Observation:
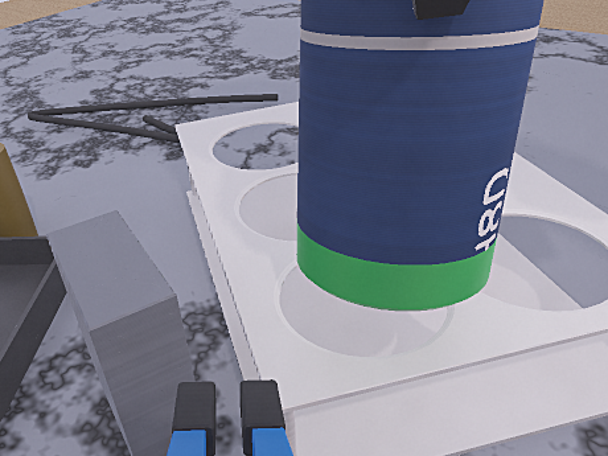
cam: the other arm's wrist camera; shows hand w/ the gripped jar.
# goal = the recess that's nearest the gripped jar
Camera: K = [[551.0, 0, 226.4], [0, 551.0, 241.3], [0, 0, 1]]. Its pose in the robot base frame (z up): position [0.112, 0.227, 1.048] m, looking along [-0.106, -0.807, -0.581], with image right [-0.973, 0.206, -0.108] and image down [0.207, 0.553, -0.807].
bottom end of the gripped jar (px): (388,264)
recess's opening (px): (360,293)
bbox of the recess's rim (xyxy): [279, 244, 447, 354]
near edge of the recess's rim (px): (355,353)
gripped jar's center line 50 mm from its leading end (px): (405,98)
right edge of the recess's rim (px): (448,300)
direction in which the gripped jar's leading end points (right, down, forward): [0.04, 0.90, 0.44]
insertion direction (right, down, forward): [0.11, 0.81, 0.58]
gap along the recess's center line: 0.0222 m
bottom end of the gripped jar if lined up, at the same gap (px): (363,241)
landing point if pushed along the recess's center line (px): (384,317)
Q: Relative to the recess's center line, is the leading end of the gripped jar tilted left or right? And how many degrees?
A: left, 1°
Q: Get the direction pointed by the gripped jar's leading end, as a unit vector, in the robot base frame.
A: [0.10, 0.14, -0.98]
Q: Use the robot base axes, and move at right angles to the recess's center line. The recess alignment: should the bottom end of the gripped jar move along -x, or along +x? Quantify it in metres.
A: +x, 0.0024 m
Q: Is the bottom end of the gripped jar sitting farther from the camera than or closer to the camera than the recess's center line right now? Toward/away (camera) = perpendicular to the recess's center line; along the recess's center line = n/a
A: closer
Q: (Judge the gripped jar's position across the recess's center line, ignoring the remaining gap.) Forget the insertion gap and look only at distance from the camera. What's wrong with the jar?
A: Too close to the camera.
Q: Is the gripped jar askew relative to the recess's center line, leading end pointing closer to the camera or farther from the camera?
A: closer
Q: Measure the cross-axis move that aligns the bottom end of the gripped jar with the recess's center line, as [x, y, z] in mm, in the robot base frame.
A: [2.4, -13.4, 0.0]
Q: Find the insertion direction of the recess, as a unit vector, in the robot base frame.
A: [0.00, 0.00, -1.00]
